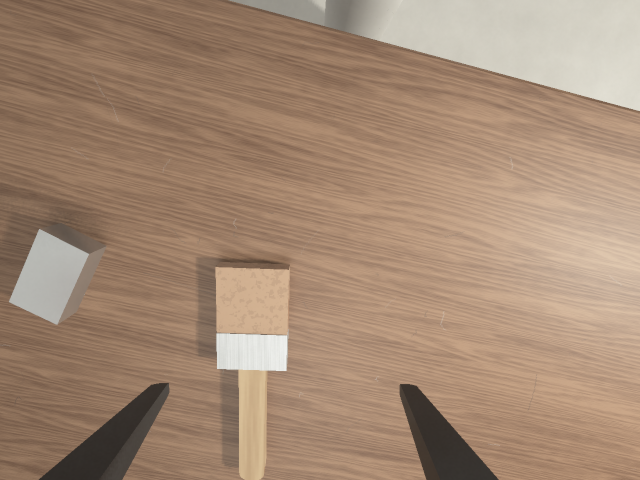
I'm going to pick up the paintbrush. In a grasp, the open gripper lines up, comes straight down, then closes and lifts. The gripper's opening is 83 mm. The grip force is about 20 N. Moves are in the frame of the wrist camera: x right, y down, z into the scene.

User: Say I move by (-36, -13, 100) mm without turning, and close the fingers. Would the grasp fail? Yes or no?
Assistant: Yes
